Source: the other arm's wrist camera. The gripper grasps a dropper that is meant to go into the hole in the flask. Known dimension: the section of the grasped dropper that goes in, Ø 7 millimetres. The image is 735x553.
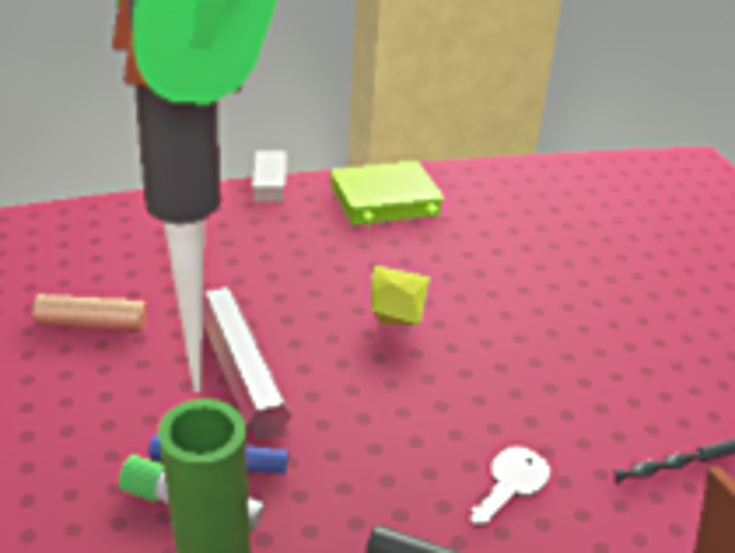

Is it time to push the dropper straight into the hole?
Yes. It's lined up and straight, so push it straight in.
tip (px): [197, 389]
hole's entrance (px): [201, 429]
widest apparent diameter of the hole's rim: 65 px
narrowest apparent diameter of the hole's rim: 47 px
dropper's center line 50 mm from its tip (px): [180, 157]
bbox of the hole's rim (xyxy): [169, 406, 234, 454]
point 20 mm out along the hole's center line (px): [195, 355]
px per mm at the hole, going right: 5.0
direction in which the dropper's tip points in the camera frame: [-0.03, 0.75, 0.66]
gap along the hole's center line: 11.3 mm
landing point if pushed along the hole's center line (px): [201, 430]
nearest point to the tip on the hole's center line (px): [197, 389]
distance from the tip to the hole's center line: 0.2 mm
